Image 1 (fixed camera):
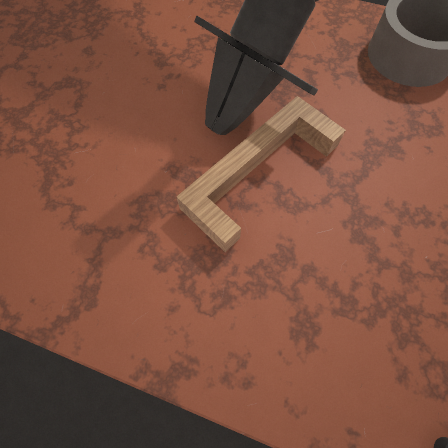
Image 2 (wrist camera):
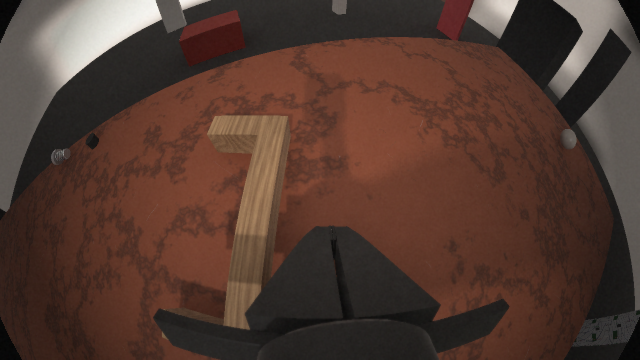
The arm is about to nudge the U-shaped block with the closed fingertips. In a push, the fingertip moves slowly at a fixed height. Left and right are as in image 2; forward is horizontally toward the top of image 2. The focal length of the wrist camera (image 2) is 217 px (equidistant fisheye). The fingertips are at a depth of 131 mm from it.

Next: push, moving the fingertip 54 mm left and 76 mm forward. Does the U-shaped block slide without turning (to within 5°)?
No

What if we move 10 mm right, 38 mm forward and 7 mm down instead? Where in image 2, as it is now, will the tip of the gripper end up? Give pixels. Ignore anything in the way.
(343, 185)
